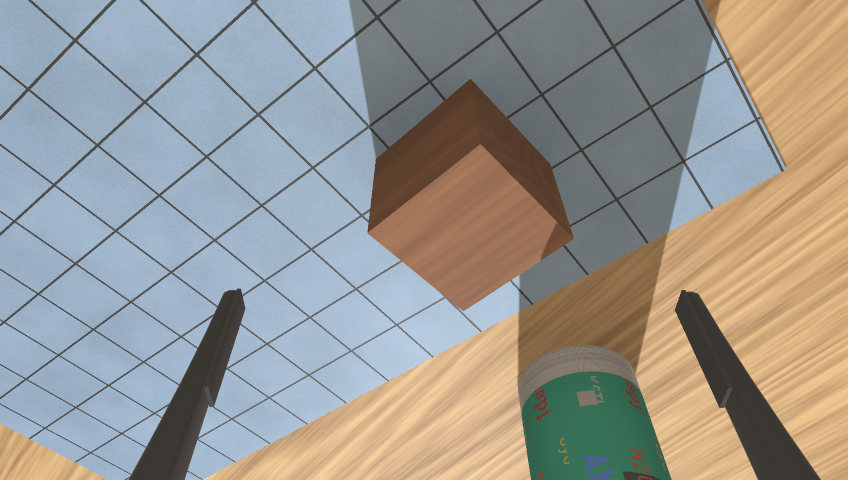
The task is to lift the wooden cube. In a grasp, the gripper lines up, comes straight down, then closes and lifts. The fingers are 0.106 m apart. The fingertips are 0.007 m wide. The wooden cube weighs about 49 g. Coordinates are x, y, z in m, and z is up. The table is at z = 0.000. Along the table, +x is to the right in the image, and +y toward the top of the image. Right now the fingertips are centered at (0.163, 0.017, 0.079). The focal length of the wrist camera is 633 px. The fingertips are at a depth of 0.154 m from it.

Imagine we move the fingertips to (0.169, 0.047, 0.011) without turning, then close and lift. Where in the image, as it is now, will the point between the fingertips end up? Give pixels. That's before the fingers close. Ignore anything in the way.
(473, 71)

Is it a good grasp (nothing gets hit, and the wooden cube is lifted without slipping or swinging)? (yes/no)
no

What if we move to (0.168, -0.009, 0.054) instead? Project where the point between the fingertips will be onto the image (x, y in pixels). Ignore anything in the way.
(467, 307)

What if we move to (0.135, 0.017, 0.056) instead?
(351, 243)

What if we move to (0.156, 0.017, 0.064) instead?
(431, 262)

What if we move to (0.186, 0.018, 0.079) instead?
(555, 295)
